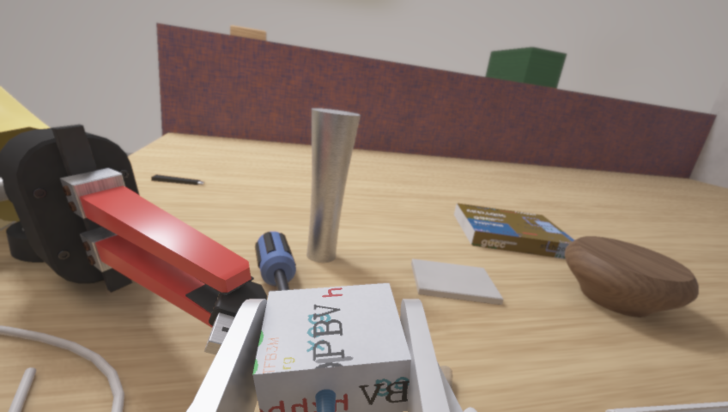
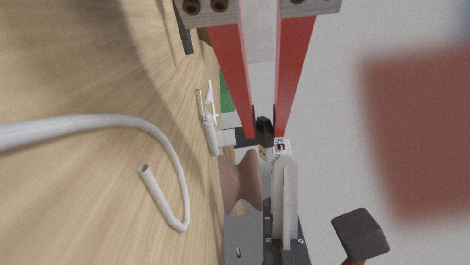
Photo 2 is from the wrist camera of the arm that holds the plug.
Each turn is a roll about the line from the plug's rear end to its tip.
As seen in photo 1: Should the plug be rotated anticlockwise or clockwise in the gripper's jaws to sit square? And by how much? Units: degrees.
Anticlockwise, 28 deg
